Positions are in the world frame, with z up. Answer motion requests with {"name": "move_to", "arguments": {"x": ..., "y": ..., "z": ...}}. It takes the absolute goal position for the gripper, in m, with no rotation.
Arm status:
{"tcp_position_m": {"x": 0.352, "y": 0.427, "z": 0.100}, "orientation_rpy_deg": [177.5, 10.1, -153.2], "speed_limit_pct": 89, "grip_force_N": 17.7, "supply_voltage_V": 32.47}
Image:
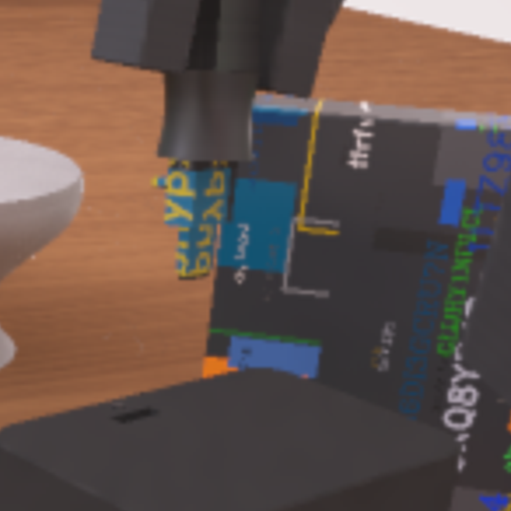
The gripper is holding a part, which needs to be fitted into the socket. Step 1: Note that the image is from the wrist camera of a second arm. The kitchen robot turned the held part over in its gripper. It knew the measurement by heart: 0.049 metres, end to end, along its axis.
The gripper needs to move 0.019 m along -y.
{"name": "move_to", "arguments": {"x": 0.352, "y": 0.408, "z": 0.100}}
